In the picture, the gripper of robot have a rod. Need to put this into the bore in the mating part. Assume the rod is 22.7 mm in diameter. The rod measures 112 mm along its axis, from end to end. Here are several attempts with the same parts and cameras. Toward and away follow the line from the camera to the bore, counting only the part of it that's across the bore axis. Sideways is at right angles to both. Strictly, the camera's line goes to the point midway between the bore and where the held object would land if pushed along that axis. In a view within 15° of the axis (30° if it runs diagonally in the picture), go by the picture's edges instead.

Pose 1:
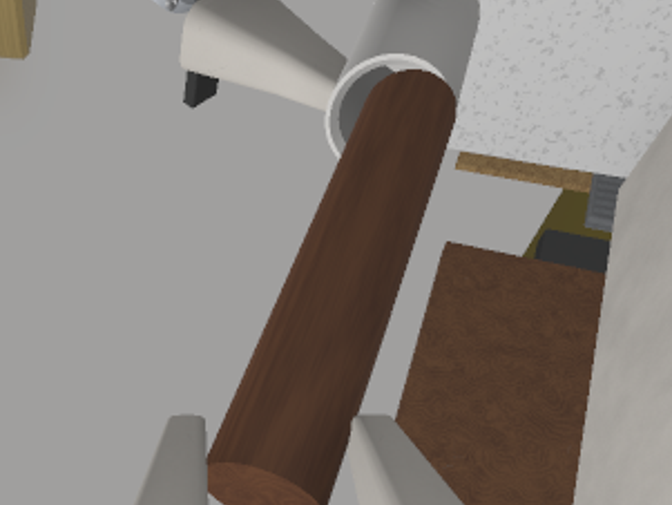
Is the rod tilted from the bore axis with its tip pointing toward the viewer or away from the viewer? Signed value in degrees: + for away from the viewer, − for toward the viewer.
-5
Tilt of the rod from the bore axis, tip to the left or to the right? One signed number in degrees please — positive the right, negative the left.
2
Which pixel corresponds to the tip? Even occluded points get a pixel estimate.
(408, 115)
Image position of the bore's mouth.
(386, 121)
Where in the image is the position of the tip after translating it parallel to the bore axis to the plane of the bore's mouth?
(409, 112)

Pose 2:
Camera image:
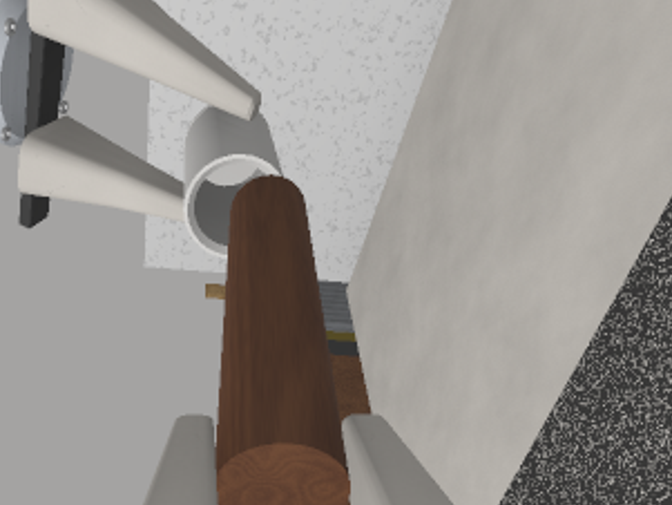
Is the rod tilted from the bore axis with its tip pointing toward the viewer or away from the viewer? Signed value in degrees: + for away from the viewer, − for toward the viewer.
1
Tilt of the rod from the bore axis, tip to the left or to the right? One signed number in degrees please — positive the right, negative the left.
4
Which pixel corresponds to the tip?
(267, 213)
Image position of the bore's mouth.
(236, 209)
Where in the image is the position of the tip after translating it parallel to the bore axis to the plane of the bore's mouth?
(267, 212)

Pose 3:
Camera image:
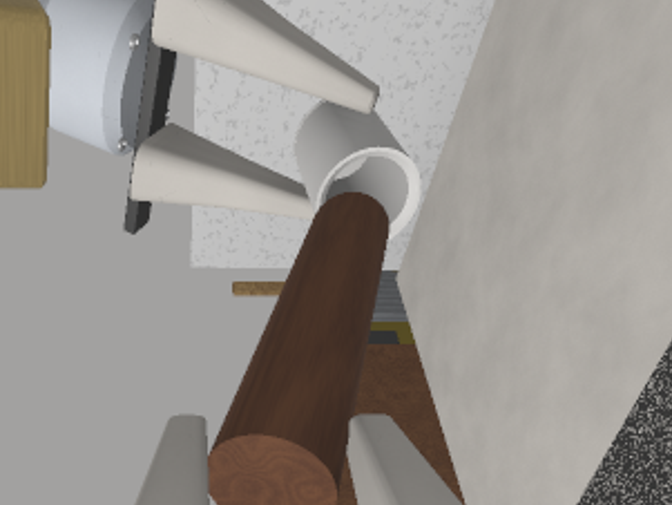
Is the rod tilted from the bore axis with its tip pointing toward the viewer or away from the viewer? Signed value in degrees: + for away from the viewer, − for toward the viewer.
12
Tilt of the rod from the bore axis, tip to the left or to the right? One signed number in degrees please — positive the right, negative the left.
14
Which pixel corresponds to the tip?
(349, 230)
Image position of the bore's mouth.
(367, 201)
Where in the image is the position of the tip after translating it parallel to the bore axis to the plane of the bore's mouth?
(341, 211)

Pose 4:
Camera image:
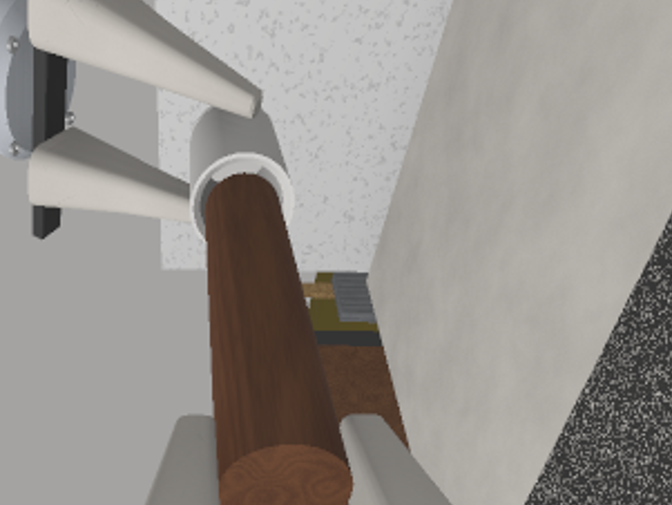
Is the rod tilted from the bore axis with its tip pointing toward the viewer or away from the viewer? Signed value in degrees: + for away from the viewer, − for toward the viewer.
0
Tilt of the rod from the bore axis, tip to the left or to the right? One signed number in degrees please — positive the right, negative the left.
0
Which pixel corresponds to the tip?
(242, 211)
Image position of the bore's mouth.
(241, 207)
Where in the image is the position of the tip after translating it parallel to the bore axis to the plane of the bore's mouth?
(241, 207)

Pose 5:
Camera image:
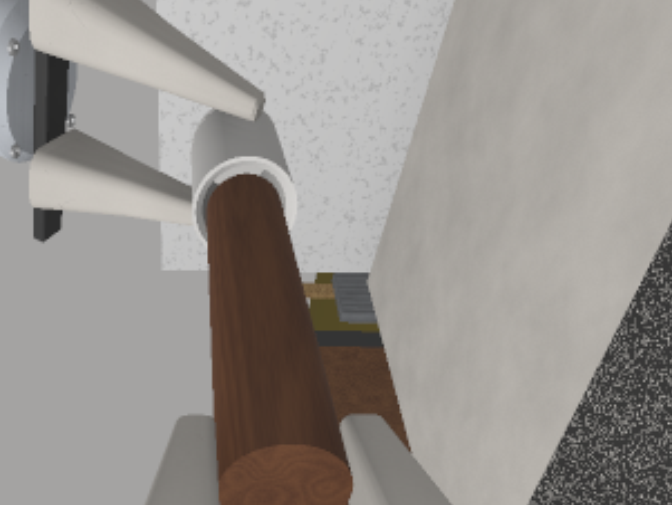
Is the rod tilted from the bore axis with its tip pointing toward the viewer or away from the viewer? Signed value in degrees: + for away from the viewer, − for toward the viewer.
0
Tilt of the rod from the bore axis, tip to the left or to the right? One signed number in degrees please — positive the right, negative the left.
0
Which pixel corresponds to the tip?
(243, 212)
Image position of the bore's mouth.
(244, 211)
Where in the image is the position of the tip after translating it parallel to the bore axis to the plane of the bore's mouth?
(243, 211)

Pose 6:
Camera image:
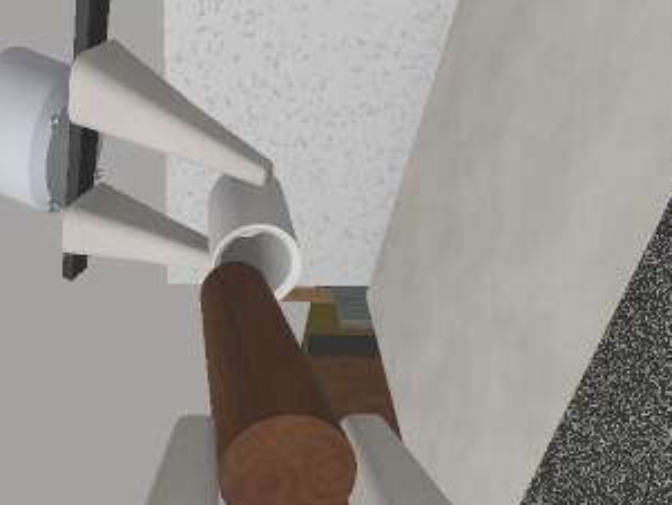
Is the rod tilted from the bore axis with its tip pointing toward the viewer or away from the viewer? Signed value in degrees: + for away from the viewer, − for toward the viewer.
15
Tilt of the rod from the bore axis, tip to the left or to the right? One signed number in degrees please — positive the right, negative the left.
-3
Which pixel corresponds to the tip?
(234, 296)
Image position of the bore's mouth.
(255, 268)
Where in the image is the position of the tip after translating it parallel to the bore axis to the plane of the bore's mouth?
(231, 268)

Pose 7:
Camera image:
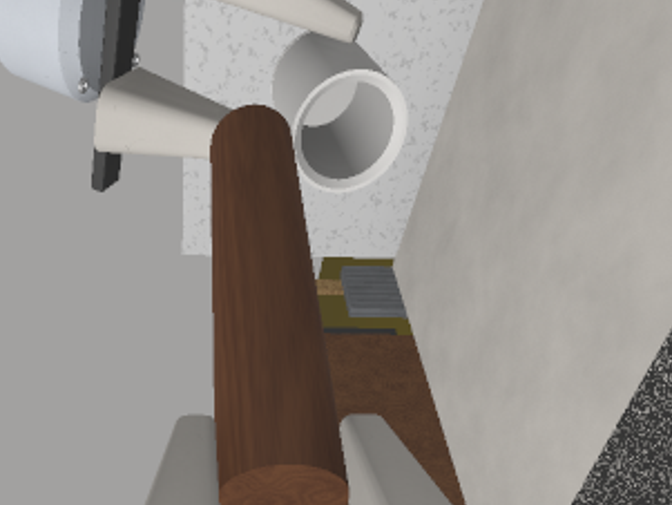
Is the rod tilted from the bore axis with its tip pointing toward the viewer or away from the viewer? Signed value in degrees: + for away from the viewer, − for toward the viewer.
-9
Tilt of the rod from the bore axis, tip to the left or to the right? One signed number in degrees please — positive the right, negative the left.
6
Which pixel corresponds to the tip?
(250, 146)
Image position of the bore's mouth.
(348, 135)
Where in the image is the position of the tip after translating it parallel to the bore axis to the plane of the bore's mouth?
(250, 142)

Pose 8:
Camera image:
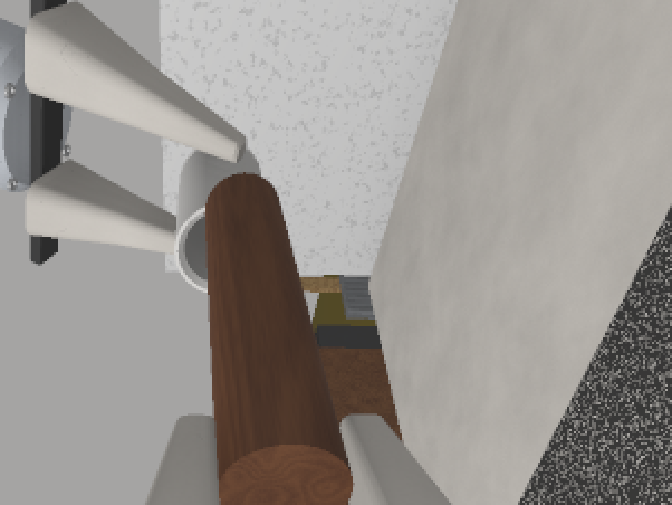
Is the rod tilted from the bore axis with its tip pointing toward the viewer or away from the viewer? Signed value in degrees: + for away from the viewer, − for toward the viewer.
1
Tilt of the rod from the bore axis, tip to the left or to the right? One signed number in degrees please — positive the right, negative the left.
-1
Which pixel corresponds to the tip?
(242, 211)
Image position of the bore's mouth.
(223, 251)
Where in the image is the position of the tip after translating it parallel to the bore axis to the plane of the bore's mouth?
(241, 207)
